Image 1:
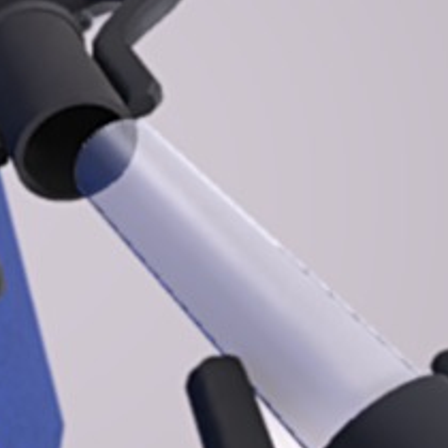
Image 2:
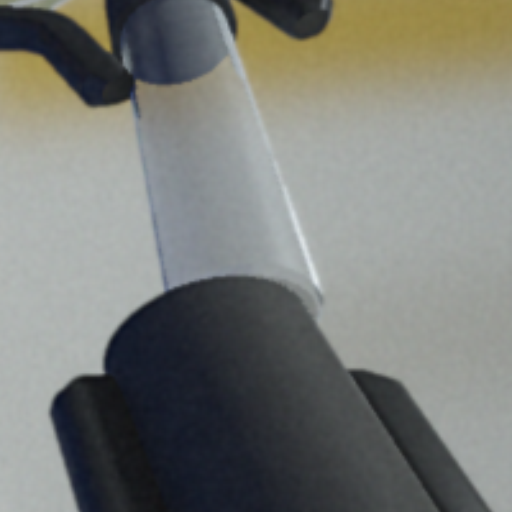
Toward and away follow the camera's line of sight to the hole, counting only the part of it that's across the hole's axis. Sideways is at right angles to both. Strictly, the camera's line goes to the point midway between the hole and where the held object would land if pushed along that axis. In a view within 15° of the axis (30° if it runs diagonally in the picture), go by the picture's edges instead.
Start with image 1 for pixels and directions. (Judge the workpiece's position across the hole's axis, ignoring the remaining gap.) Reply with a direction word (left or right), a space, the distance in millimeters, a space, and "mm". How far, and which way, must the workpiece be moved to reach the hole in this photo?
left 4 mm
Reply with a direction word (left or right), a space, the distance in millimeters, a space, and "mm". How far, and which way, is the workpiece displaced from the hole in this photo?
right 4 mm
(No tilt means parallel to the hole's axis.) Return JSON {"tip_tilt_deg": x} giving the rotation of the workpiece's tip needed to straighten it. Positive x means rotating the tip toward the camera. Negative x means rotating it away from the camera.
{"tip_tilt_deg": -6}
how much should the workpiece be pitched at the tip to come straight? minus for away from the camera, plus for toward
-6°
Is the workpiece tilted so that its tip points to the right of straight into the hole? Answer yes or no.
no
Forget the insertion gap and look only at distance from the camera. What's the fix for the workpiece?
Move it toward the camera.
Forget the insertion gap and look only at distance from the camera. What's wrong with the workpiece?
Too far from the camera.
